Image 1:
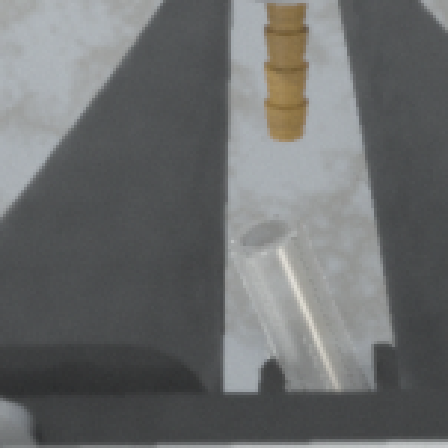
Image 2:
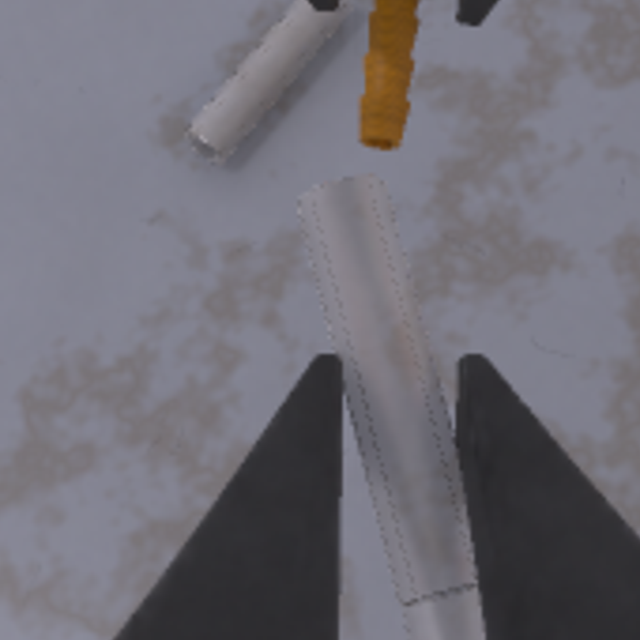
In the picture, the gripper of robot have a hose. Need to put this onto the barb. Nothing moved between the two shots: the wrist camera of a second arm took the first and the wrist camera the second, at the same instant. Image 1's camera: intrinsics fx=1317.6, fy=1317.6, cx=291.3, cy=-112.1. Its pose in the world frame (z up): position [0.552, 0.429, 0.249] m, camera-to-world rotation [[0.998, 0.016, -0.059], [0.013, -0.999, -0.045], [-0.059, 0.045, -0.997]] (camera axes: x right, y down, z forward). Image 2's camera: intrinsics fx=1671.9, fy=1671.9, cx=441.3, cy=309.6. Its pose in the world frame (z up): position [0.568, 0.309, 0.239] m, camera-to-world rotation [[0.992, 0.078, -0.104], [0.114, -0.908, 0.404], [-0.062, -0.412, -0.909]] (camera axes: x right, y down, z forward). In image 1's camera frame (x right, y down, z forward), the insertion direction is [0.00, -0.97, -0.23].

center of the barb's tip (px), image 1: [286, 135]
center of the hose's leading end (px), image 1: [265, 233]
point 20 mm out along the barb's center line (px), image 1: [285, 286]
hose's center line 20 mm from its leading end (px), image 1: [325, 378]
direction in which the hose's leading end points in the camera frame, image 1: [-0.35, -0.91, -0.22]
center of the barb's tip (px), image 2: [380, 143]
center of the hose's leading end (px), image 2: [340, 192]
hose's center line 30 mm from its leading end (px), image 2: [421, 496]
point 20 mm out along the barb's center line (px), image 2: [357, 334]
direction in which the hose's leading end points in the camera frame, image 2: [-0.26, -0.94, 0.23]
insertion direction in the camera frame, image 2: [0.10, -0.97, 0.23]
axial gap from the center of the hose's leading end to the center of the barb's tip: 8.2 mm
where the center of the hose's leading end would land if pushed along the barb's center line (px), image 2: [350, 110]
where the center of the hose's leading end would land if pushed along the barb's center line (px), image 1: [264, 166]
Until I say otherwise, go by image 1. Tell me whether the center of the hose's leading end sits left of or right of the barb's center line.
left
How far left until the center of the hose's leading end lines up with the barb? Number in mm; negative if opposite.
-2.5
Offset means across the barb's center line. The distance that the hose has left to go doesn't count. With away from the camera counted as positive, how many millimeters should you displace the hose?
8.7 mm
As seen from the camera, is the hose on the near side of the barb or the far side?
near
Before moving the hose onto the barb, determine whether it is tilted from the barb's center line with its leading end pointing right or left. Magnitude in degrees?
left, 21°
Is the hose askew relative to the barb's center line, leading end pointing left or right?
left
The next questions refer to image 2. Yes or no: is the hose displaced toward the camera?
Yes
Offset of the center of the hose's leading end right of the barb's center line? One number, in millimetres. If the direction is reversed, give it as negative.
-3.3
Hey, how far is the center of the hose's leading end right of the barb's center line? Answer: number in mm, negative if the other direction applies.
-3.3
